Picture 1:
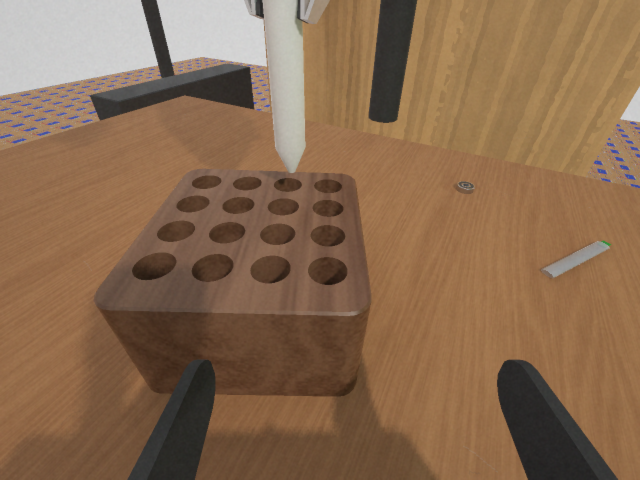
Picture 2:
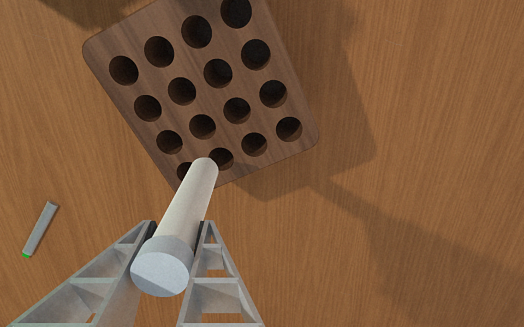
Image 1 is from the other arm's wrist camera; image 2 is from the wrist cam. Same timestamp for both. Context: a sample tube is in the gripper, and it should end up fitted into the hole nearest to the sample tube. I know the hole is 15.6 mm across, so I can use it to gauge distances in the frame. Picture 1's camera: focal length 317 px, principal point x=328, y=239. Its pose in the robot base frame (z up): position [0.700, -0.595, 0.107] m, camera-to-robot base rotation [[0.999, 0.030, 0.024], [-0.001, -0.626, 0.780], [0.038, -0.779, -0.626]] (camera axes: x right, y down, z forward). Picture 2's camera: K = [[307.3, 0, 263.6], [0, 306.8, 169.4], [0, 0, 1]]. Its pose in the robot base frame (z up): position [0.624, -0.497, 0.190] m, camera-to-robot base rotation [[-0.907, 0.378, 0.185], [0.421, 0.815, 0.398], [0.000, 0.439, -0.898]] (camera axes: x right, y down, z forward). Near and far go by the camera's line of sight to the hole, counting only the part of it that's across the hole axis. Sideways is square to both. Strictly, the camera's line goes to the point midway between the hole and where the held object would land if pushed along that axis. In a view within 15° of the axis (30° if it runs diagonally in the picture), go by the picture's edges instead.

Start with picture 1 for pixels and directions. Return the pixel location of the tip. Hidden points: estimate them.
x=291, y=171
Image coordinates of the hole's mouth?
x=287, y=184
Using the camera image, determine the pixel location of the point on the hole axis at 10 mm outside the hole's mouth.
x=287, y=168
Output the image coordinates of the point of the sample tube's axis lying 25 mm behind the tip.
x=289, y=123
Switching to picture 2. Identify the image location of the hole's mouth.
x=221, y=159
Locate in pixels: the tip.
x=208, y=160
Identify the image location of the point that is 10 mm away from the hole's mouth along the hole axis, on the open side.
x=218, y=166
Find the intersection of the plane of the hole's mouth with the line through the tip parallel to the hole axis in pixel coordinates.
x=211, y=152
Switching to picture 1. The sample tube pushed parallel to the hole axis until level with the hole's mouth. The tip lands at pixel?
x=292, y=190
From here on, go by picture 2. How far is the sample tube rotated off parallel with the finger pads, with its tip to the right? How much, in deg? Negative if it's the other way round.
0
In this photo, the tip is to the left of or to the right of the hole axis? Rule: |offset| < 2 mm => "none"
left
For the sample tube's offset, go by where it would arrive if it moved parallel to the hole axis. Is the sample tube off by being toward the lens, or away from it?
Toward the lens, 2.0 mm.
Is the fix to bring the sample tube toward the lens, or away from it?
Away from the lens, 2.0 mm.
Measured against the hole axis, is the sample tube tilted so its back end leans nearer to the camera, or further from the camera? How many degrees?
1° nearer
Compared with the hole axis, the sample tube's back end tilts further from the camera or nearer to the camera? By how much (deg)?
1° nearer
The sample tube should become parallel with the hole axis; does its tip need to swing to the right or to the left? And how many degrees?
1° left
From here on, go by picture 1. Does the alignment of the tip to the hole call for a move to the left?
yes
